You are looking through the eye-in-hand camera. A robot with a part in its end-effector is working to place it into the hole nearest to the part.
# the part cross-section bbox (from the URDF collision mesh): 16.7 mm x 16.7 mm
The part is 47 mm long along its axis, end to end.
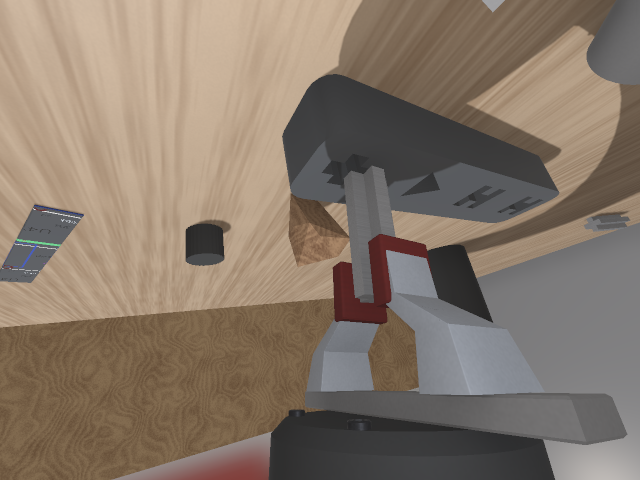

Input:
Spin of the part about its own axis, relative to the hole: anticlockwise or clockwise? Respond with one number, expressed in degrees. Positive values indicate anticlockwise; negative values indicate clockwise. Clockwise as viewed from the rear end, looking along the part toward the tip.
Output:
3

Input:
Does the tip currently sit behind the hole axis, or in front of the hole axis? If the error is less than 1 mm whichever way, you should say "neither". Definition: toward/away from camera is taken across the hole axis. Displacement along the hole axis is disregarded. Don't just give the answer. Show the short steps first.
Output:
Tip at x=365, y=179, hole at x=346, y=170
Gap along the axis ≈ 3.9 mm
Pushed straight in, it lands at x=363, y=171
Its miss has a component of 5.3 px away from the viewer
Scale that way ≈ 1.38 px/mm
Offset = 5.3 / 1.38 = 3.8 mm
Final answer: behind

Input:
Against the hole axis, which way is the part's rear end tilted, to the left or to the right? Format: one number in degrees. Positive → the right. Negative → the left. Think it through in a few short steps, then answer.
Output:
Tip at x=365, y=179
20 mm back along its center line: x=371, y=224
If it were straight, that would be at x=377, y=224
The difference has a component of 6.2 px to the left
At about 2.74 px/mm, that's 6.2 / 2.74 = 2.3 mm
Its rear end leans asin(2.3 / 20) = 7° that way, so its tip points to the right
Final answer: -7

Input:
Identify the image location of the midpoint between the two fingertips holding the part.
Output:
x=375, y=256

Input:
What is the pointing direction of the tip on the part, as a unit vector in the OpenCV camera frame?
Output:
[-0.05, -0.92, 0.40]
